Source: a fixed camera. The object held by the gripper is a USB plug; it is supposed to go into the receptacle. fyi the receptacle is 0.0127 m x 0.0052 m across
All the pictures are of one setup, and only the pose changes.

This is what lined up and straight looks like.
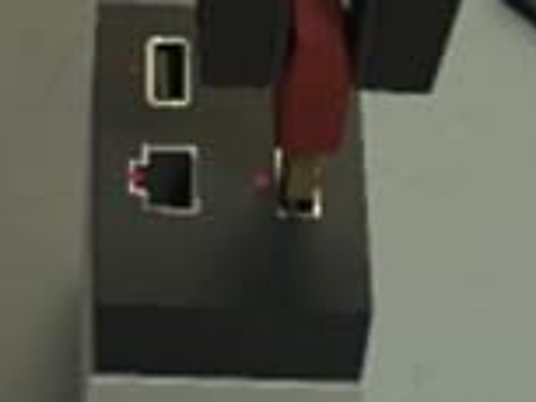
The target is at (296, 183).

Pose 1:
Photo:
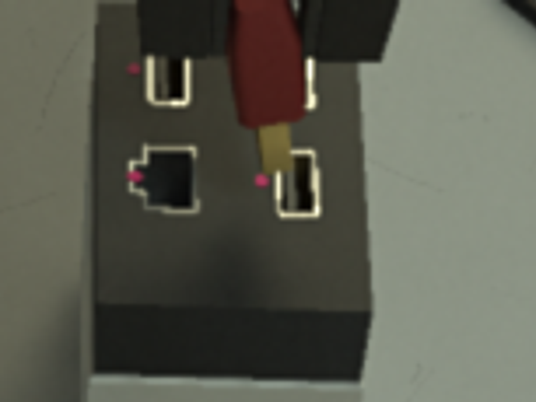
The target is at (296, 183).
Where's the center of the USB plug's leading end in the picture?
(272, 144)
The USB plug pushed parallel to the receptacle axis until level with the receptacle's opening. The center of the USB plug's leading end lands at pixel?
(265, 200)

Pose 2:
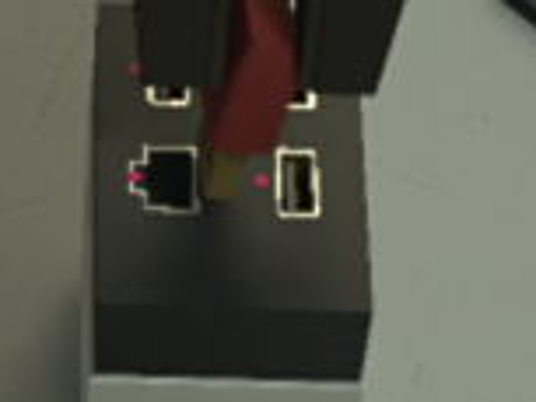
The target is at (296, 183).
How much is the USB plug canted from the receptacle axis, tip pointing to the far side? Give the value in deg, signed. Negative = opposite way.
-2
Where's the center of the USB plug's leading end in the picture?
(213, 169)
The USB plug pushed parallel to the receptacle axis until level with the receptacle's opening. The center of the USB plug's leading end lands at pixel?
(212, 178)

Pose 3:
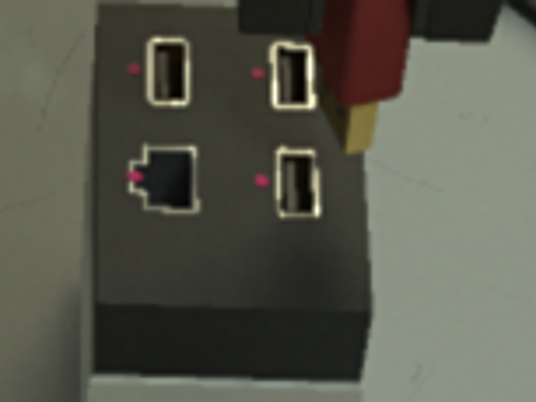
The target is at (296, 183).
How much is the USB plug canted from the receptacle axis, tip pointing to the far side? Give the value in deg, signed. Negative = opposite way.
0
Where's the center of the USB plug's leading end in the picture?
(343, 123)
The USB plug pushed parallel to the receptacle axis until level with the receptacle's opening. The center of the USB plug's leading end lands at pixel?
(334, 183)

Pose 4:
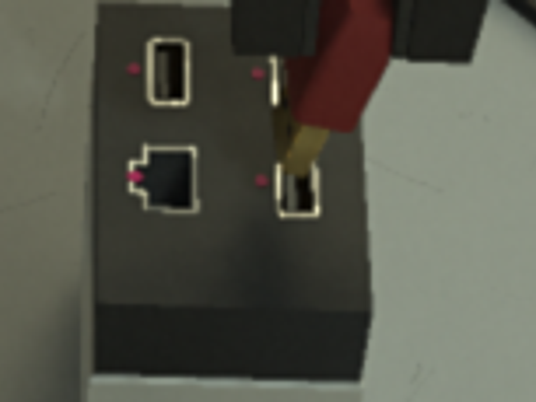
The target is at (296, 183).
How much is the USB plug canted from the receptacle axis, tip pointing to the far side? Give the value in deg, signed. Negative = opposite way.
-4
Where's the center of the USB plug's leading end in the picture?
(287, 146)
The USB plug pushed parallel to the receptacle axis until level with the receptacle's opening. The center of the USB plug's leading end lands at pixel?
(282, 189)

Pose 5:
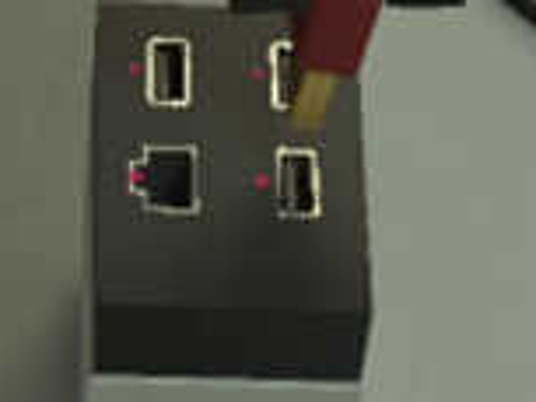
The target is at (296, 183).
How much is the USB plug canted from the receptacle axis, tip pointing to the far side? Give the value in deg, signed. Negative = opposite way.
-8
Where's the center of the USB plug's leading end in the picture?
(300, 103)
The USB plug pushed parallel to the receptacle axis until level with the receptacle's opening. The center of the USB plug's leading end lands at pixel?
(293, 157)

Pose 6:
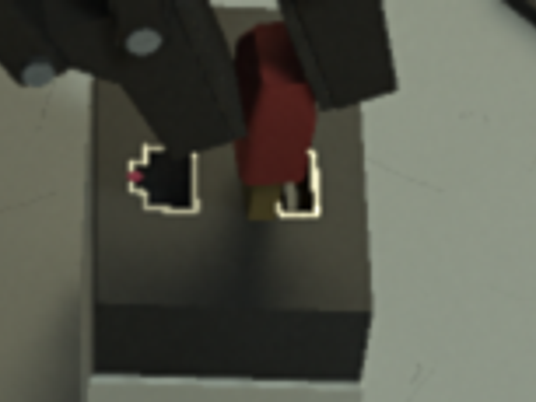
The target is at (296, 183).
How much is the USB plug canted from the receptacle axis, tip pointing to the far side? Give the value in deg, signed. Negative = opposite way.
7
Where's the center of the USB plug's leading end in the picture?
(256, 187)
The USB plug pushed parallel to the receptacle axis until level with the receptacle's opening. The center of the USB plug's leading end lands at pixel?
(255, 191)

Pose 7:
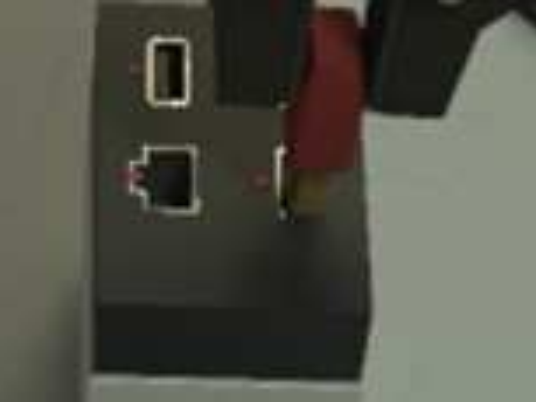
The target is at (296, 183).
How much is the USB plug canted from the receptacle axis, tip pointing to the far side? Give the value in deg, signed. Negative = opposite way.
2
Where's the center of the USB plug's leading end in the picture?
(305, 184)
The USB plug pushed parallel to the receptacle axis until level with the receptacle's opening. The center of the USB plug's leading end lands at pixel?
(305, 188)
